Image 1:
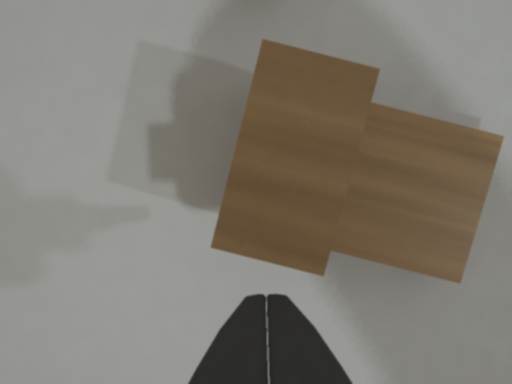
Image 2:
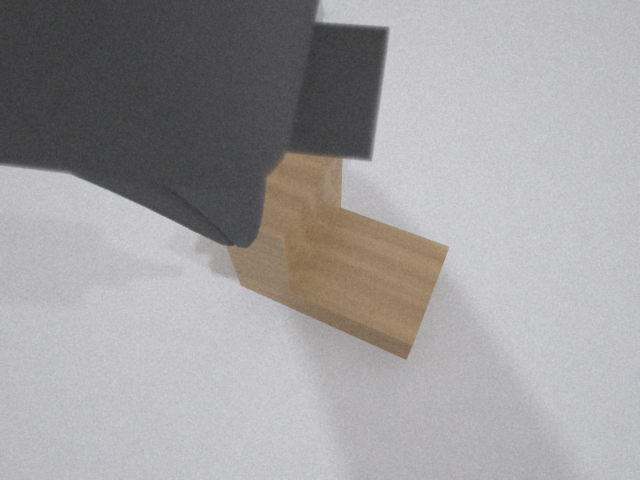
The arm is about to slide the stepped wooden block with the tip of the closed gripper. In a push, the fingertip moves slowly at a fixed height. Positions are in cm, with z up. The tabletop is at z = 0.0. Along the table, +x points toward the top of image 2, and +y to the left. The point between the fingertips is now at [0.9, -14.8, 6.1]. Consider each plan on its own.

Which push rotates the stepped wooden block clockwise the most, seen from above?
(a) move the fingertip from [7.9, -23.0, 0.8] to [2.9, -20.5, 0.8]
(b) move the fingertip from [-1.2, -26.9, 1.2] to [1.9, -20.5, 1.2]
(a)

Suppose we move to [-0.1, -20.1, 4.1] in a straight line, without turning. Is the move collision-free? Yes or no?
Yes

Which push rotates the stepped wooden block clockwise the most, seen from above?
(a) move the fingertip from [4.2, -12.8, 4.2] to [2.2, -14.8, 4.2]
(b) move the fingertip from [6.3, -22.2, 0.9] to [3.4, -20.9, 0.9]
(b)
